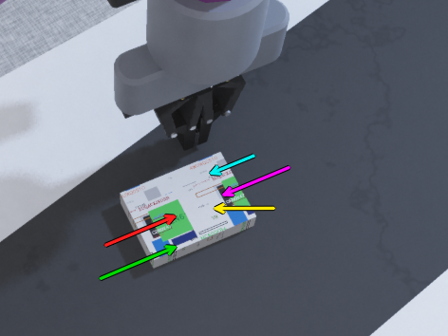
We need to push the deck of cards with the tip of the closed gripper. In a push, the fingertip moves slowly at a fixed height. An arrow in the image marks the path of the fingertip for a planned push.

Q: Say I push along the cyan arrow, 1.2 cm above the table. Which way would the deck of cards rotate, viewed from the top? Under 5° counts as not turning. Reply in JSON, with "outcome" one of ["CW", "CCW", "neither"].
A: {"outcome": "CCW"}
